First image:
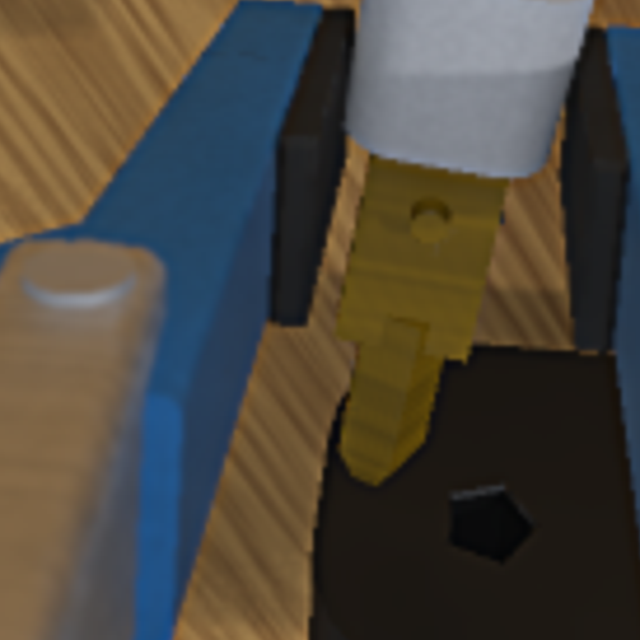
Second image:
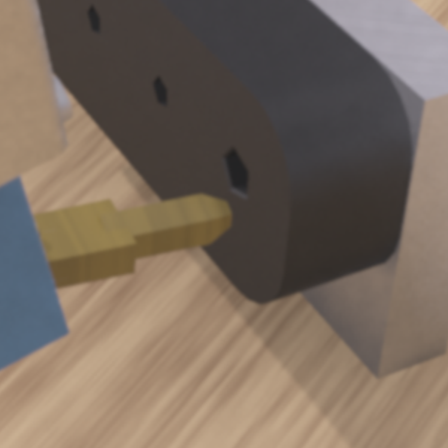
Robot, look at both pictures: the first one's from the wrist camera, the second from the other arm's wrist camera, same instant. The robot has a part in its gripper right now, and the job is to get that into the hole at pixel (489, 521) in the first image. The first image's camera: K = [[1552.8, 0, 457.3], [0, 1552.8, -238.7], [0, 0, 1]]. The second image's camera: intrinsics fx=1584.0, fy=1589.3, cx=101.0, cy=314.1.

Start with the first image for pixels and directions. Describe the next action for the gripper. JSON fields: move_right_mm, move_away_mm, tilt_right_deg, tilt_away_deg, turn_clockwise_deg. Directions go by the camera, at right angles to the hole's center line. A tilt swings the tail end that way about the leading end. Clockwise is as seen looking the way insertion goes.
{"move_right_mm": 9.7, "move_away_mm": 2.1, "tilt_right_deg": -7, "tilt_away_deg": 1, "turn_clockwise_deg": 0}
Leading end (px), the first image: (371, 467)
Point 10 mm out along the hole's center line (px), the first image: (498, 429)
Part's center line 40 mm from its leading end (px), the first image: (464, 47)
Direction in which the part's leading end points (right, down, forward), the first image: [-0.18, 0.90, 0.41]
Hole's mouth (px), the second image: (235, 172)
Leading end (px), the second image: (226, 213)
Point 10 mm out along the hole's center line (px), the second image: (173, 192)
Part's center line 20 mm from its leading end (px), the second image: (85, 243)
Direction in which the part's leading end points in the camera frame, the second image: [0.94, -0.21, 0.27]
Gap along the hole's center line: 7.2 mm
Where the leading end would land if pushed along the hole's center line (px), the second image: (272, 199)
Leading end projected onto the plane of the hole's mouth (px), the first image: (367, 533)
